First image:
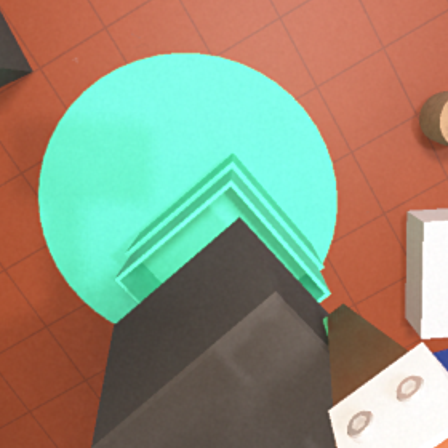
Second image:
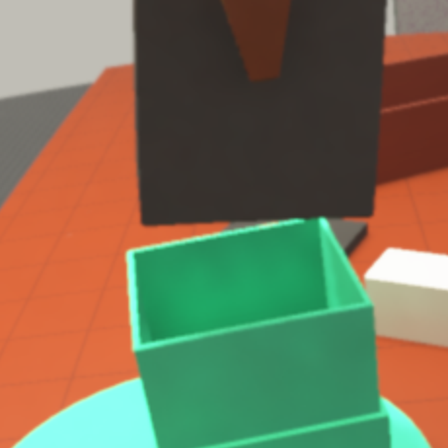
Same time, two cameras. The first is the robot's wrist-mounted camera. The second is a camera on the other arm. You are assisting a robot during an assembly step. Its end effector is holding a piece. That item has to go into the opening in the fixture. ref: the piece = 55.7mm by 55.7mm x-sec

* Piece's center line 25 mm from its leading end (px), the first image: (240, 363)
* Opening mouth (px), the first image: (223, 287)
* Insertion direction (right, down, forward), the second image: [0.08, 0.80, 0.59]
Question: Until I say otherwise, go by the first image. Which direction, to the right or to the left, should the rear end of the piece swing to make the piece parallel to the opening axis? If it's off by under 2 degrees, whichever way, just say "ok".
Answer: Left
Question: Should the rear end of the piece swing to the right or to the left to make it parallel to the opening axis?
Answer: Left
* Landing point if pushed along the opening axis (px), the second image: (255, 271)
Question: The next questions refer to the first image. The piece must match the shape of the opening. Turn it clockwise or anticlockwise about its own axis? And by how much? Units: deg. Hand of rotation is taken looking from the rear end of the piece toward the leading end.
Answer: 0 degrees
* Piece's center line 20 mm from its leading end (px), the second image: (244, 115)
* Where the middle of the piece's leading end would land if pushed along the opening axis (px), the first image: (231, 296)
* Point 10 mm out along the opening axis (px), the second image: (233, 241)
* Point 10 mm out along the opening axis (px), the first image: (222, 297)
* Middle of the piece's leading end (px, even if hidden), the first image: (230, 323)
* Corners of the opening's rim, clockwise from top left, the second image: (132, 252), (318, 218), (366, 302), (139, 345)
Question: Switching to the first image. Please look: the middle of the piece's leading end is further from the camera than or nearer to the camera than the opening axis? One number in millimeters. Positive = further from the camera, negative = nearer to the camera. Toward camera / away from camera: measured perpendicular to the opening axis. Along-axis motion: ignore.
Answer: 3.6
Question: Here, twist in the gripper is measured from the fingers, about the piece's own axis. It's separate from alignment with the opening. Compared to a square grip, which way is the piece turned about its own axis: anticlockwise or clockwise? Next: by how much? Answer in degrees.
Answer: 1 degree clockwise
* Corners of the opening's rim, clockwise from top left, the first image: (119, 280), (230, 185), (325, 293), (216, 380)
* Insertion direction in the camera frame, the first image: [-0.04, -0.21, 0.98]
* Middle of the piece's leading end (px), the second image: (244, 189)
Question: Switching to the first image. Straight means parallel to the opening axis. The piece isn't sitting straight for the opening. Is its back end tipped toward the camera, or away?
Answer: Away
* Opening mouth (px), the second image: (238, 274)
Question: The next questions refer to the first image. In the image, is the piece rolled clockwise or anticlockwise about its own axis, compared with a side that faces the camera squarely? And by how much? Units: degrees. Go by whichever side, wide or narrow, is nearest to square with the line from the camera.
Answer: 28 degrees anticlockwise
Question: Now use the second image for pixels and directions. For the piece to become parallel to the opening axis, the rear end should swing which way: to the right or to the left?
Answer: Left
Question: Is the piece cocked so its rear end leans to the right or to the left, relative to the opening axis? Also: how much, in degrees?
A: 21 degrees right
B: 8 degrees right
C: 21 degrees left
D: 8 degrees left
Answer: B
